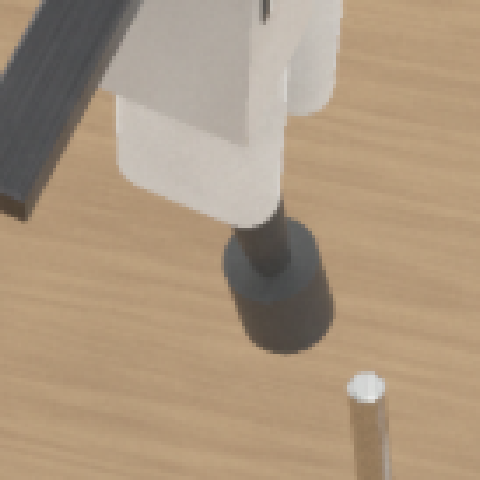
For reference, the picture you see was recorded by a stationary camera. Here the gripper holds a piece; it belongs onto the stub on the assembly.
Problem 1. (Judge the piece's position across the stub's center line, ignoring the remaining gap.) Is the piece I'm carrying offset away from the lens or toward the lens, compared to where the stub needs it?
It's offset away from the lens.
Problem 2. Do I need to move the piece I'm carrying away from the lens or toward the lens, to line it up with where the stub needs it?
I need to move it toward the lens.
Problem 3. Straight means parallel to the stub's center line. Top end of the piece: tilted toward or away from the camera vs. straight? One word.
toward
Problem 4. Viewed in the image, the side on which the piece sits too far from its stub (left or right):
Left
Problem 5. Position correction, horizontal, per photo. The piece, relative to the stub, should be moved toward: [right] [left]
Right
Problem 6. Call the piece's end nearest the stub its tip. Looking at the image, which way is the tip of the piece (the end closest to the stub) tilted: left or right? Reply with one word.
right
